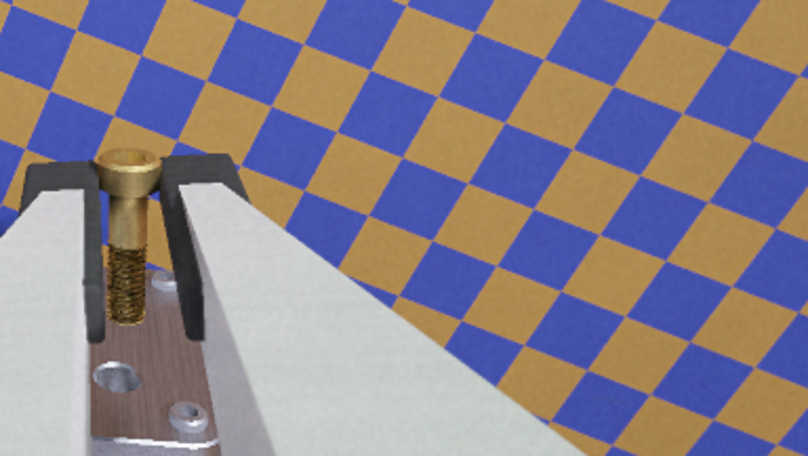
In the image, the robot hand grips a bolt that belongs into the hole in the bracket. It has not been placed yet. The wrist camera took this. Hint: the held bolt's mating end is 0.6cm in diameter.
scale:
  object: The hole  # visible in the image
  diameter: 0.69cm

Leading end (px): (125, 316)
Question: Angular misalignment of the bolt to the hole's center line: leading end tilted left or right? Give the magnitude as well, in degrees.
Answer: Right, 2 degrees
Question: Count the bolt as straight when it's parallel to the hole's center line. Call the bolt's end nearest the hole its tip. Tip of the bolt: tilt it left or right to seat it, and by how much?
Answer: Left by 2°
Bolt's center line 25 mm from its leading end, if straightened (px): (134, 168)
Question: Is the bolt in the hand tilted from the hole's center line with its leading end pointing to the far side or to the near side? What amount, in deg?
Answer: Near side, 2 degrees
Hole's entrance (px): (117, 377)
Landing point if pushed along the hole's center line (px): (122, 378)
